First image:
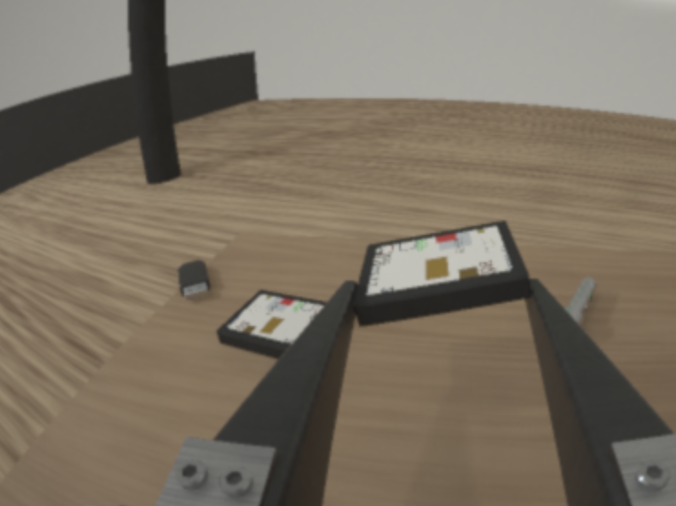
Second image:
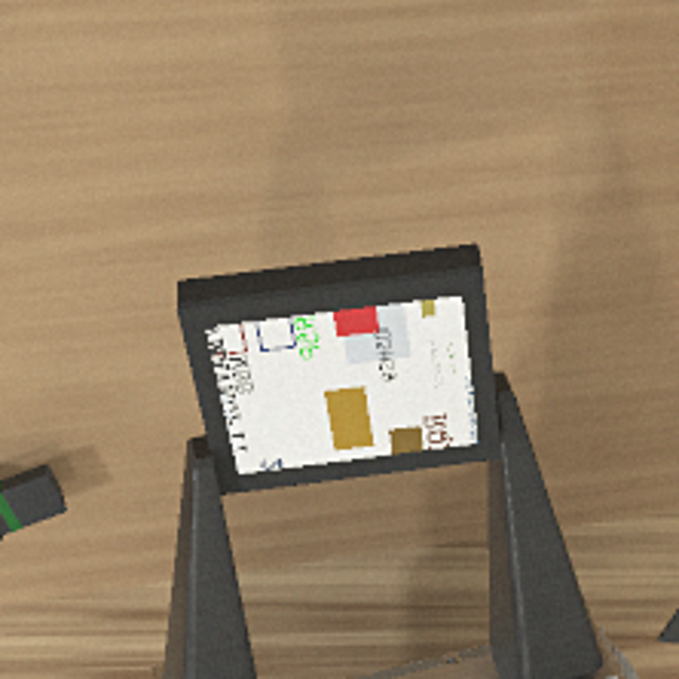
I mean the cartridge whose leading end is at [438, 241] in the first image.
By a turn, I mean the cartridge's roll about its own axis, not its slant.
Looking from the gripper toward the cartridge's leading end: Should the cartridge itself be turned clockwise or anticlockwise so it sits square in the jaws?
Clockwise

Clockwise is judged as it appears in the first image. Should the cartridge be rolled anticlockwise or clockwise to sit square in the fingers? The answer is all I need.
Clockwise

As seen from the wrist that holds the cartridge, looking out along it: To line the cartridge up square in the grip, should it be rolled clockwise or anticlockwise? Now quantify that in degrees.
Clockwise, 10°
